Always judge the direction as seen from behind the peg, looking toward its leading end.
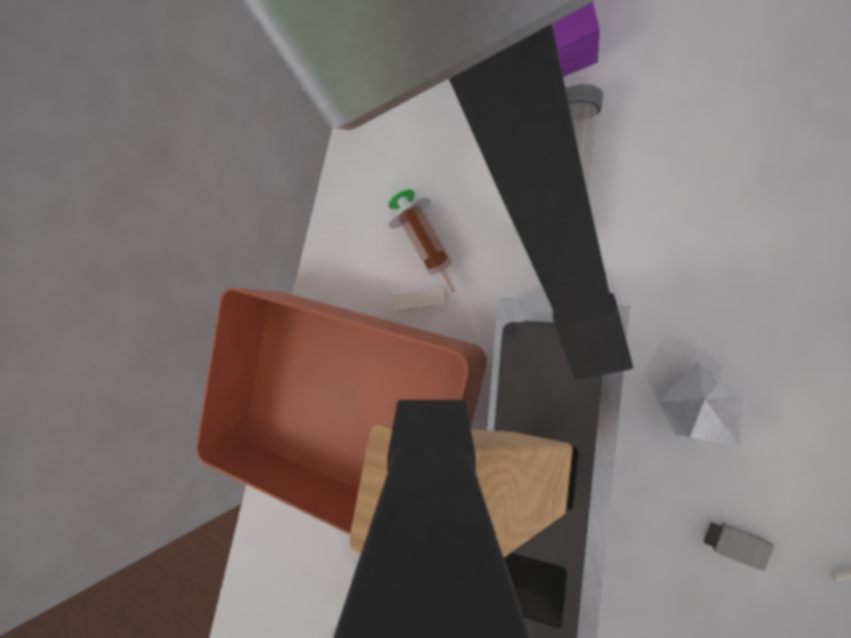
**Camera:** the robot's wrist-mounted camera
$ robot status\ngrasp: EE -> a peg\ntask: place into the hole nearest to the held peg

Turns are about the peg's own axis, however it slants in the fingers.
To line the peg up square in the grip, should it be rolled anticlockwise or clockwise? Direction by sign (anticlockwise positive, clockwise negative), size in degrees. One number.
-5.4
